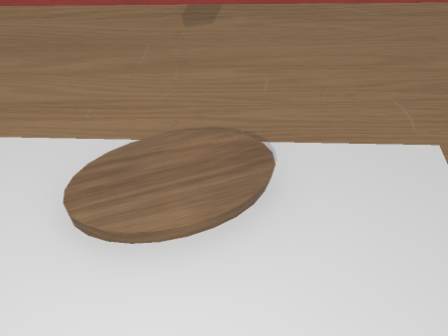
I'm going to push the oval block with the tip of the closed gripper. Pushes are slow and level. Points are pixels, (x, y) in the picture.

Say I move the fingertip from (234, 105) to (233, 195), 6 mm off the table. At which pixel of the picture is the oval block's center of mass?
(171, 184)

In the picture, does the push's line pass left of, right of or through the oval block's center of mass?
Right of it

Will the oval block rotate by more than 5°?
Yes
